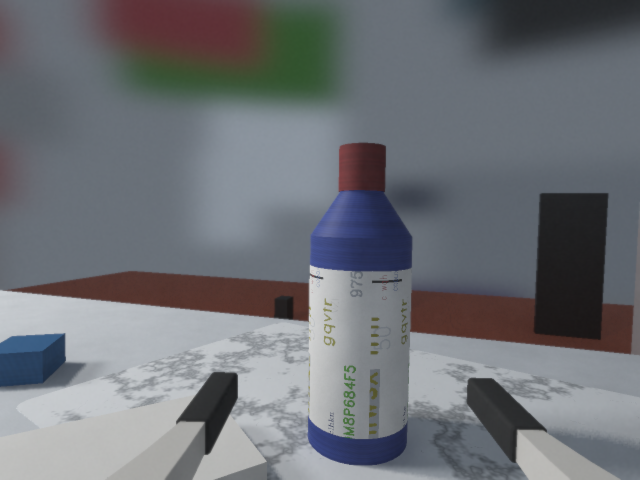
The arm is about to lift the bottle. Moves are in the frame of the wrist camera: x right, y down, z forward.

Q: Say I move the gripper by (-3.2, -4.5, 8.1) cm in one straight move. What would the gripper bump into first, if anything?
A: The bottle

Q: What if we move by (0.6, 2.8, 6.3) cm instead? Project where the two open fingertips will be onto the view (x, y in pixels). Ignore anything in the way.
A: (275, 394) and (433, 398)

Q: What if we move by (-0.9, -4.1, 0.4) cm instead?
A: (215, 271) and (437, 275)

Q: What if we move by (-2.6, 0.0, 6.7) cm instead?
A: (216, 339) and (370, 342)

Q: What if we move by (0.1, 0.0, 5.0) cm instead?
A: (260, 348) and (429, 351)

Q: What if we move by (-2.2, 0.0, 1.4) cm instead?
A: (189, 373) and (397, 377)

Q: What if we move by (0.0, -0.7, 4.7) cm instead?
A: (258, 335) and (429, 338)

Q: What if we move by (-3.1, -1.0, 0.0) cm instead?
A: (152, 359) and (379, 364)

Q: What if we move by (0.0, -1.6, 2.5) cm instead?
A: (250, 325) and (444, 329)
